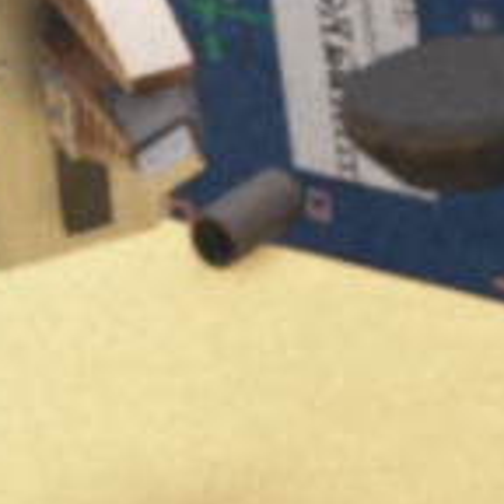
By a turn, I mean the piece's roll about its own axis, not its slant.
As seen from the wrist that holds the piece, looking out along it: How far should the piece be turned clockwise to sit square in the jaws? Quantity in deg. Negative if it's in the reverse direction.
-28
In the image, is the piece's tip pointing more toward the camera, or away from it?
toward
